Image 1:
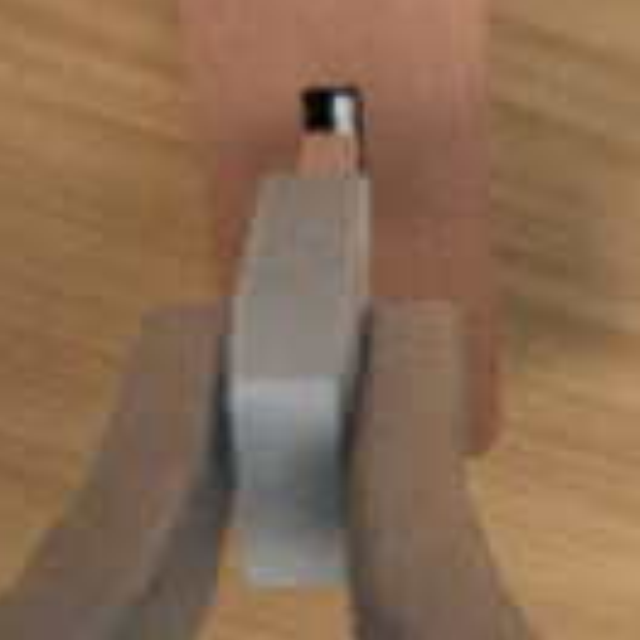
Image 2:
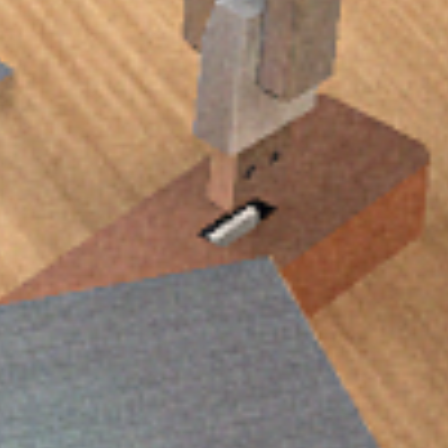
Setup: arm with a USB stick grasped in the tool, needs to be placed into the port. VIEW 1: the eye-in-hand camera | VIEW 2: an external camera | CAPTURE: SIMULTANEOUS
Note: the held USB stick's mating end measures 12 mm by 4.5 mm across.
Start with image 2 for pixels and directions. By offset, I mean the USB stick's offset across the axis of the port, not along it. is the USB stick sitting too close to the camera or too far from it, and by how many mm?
too far from the camera, 1.4 mm
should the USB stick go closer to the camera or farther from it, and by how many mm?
closer to the camera, 1.4 mm
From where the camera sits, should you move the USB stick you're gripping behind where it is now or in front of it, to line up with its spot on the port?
In front
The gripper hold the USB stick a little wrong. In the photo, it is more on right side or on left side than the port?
Right side
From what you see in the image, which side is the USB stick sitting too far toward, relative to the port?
The right
